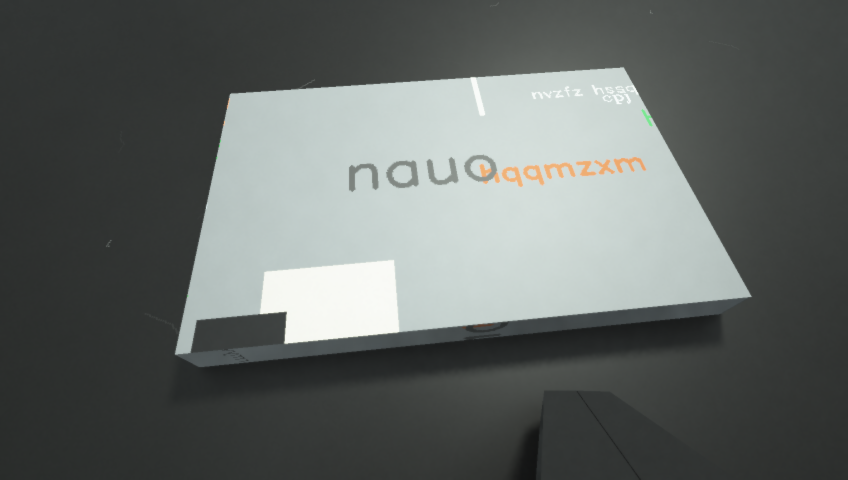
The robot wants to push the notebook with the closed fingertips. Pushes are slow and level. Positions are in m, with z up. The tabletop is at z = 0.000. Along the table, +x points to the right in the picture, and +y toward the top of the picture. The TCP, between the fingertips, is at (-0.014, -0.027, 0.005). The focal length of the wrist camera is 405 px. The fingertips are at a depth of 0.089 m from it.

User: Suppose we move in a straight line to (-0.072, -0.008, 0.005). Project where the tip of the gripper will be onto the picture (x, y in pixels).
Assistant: (318, 316)

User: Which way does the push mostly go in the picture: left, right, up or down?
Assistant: left

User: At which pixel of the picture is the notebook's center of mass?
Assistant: (448, 191)

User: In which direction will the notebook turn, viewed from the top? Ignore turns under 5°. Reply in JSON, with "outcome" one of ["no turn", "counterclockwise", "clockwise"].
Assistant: {"outcome": "clockwise"}
